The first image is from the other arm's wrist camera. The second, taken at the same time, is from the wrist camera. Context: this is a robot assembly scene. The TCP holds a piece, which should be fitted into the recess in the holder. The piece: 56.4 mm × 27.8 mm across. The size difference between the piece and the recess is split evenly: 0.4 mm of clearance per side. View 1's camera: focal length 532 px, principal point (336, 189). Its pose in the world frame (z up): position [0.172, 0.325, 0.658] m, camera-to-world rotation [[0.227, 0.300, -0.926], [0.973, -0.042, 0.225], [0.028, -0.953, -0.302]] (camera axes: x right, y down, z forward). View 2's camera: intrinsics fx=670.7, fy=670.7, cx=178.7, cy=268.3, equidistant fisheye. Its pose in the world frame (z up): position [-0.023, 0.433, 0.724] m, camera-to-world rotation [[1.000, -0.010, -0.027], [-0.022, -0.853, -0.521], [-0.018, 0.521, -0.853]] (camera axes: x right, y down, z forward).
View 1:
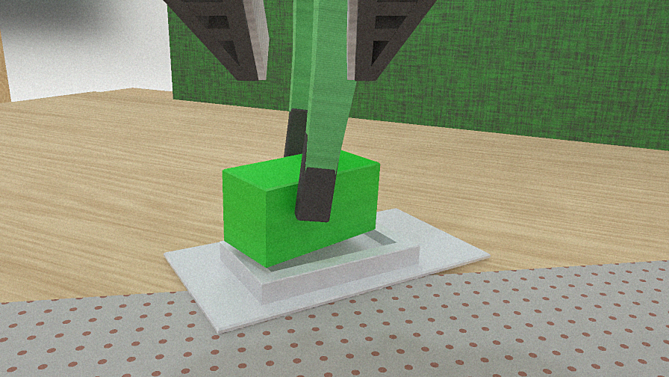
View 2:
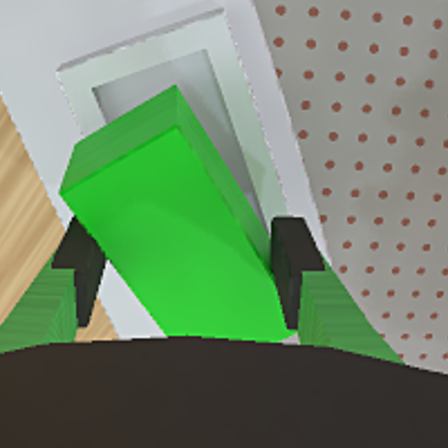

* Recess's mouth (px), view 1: (320, 243)
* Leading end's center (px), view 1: (302, 236)
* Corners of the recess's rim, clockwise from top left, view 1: (241, 243), (358, 220), (397, 242), (271, 271)
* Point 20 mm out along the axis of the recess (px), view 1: (321, 196)
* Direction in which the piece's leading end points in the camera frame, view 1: [-0.05, 0.94, 0.33]
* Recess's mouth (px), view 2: (188, 173)
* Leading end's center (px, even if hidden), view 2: (186, 205)
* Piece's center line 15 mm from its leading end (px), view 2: (187, 233)
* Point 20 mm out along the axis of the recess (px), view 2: (188, 209)
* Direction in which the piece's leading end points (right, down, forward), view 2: [-0.02, -0.51, 0.86]
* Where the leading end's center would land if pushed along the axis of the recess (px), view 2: (186, 199)
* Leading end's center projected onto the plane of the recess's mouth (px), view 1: (302, 243)
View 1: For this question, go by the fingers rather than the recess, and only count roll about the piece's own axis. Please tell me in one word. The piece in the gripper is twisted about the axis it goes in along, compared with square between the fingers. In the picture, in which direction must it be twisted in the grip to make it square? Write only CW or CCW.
CW
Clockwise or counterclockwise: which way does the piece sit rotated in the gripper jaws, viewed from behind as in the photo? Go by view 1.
Counterclockwise
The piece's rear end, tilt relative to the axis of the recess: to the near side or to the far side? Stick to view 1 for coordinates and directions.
Near side
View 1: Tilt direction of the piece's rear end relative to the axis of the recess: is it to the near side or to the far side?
Near side
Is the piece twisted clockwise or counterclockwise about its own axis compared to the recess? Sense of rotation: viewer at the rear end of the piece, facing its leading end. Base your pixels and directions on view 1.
Counterclockwise
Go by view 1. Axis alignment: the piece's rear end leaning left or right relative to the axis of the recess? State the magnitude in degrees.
Right, 1.0°
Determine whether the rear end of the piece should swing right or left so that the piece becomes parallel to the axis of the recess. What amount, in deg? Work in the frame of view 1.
Left, 1.0°
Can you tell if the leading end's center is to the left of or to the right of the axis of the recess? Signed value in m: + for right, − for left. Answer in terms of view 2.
-0.0005
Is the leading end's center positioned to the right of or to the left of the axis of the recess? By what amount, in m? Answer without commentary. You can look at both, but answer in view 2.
Left, 0.0005 m
